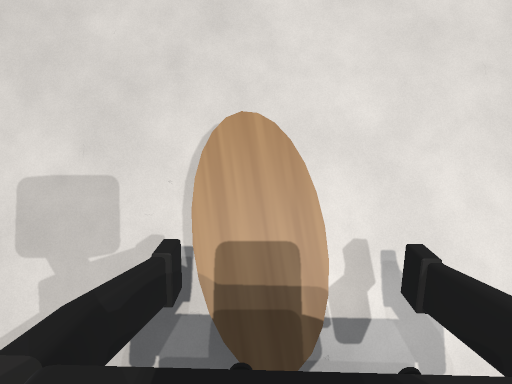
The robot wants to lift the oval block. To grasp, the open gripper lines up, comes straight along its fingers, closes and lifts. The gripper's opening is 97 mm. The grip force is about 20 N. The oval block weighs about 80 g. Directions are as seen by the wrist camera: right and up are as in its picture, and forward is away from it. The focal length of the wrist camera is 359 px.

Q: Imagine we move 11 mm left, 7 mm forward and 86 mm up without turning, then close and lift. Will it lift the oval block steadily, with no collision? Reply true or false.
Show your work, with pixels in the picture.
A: Open fingertips: (159, 75) and (371, 77)
Their height above the table: 44 mm
Way in: clear.
Between the pads: nothing. They close 46 mm to the side of it.
Answer: false

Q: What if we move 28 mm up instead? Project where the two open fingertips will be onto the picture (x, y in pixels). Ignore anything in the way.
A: (181, 201) and (402, 205)

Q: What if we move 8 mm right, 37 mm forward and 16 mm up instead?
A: (210, 220) and (389, 224)

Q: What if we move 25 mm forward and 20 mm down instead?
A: (191, 292) and (382, 297)
